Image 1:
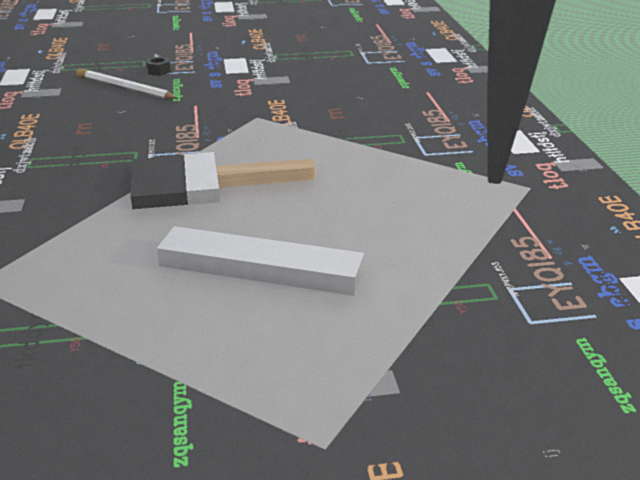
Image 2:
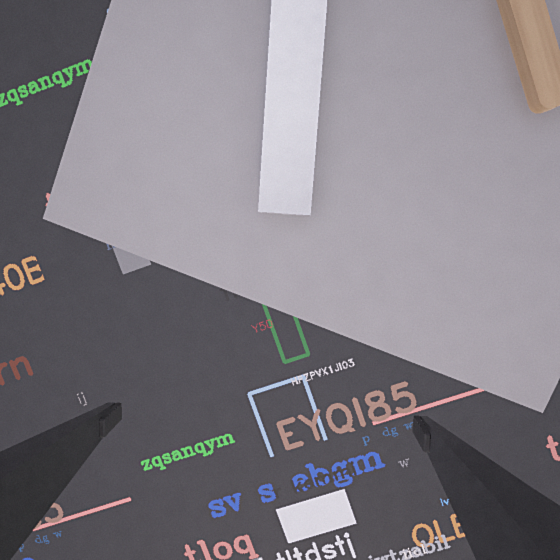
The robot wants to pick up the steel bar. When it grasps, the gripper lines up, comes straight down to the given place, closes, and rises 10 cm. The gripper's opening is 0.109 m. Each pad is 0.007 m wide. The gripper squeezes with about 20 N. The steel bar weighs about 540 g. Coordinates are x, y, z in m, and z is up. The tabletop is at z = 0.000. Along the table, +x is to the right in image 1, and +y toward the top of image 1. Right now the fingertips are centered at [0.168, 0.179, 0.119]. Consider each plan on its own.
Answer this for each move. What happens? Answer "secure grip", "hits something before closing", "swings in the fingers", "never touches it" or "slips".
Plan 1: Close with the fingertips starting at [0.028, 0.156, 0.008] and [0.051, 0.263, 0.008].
secure grip
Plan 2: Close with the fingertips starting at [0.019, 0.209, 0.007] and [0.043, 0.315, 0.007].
hits something before closing
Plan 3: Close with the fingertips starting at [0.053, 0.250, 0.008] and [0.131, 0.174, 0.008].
slips
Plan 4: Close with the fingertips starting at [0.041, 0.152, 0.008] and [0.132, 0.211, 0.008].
slips
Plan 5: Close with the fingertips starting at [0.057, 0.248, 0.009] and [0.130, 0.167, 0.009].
slips
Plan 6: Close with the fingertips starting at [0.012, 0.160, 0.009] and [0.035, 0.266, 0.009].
secure grip
